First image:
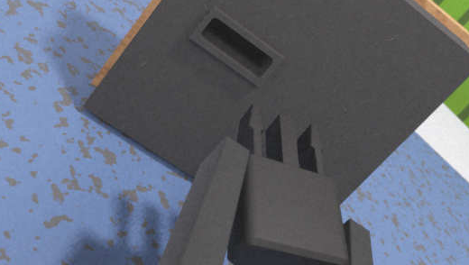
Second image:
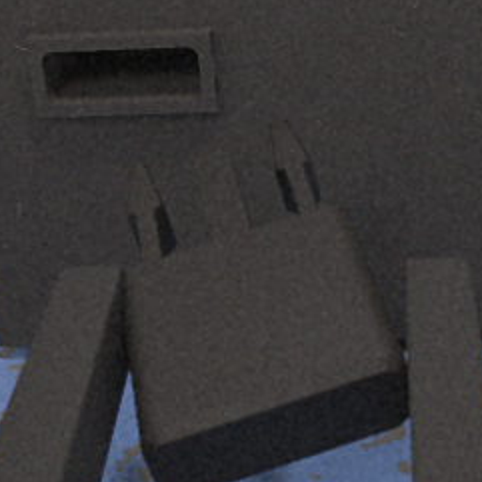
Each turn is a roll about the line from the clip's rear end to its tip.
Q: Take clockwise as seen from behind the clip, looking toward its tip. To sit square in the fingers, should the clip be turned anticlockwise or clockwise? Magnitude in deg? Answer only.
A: Clockwise, 7°

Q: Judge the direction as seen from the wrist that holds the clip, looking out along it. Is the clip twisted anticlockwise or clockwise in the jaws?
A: Anticlockwise

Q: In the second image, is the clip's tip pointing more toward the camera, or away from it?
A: Away
